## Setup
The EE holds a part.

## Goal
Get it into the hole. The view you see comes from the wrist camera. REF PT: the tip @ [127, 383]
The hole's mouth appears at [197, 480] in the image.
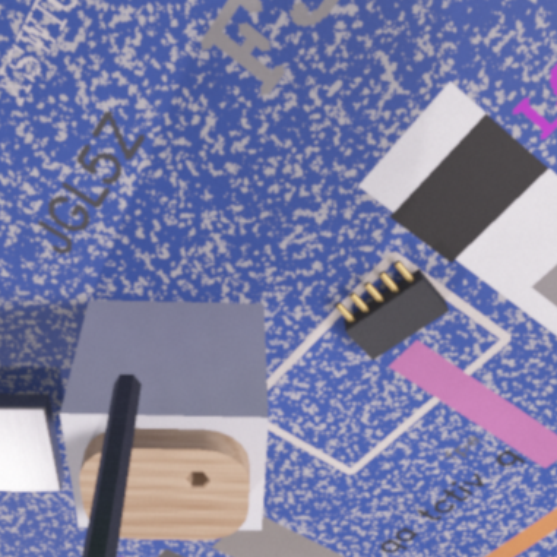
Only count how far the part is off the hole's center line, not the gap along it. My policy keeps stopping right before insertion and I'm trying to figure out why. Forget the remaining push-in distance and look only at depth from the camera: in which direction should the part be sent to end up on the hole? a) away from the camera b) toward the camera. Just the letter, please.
a

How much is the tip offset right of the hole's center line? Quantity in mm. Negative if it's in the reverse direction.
-16.5

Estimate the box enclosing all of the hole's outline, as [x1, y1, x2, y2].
[186, 472, 208, 487]

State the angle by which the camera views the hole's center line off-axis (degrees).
45.3°

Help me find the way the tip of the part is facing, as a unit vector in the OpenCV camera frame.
[0.00, -0.67, 0.74]

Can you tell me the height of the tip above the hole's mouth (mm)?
25.7 mm

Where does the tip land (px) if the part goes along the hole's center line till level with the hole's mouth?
[140, 305]

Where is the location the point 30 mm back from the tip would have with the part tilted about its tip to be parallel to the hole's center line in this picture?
[107, 502]
